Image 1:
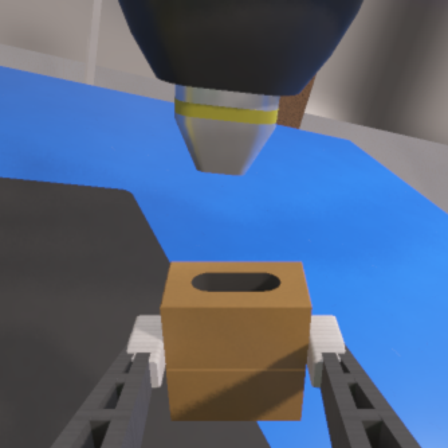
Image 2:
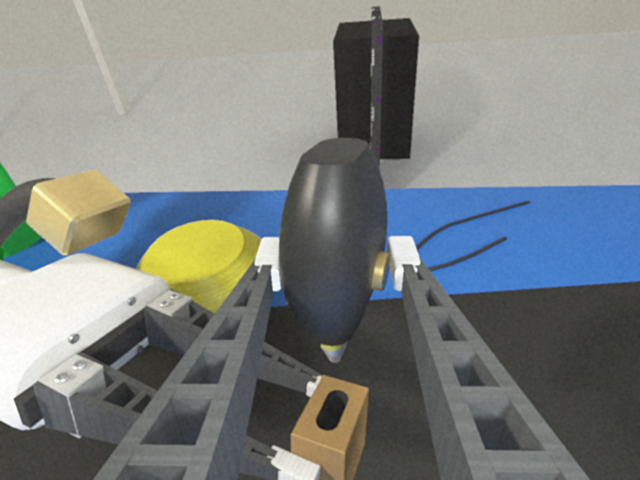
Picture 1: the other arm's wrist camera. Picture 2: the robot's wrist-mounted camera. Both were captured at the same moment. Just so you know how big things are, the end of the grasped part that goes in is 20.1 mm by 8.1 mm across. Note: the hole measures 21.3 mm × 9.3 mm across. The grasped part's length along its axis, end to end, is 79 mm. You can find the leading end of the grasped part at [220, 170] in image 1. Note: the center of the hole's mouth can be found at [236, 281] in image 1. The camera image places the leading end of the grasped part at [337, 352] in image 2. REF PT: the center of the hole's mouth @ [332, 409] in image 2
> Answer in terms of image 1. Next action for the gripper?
Tilt the grasped part's back end 6 deg to the left, pivoting on its tip. Move the grasped part 3 mm to the right. Then guide it straight in.
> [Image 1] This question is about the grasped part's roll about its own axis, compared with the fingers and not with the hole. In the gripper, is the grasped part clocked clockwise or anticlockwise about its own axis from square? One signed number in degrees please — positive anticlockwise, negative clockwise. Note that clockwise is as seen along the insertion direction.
-19
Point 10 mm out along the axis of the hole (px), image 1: [236, 243]
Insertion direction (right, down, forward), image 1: [0.00, 0.83, 0.56]
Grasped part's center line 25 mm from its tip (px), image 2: [337, 301]
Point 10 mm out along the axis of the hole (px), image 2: [333, 390]
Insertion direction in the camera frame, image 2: [-0.01, 0.91, 0.40]
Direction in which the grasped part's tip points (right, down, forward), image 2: [0.03, 0.87, 0.49]
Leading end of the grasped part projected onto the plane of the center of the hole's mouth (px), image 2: [335, 403]
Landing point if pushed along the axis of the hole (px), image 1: [222, 281]
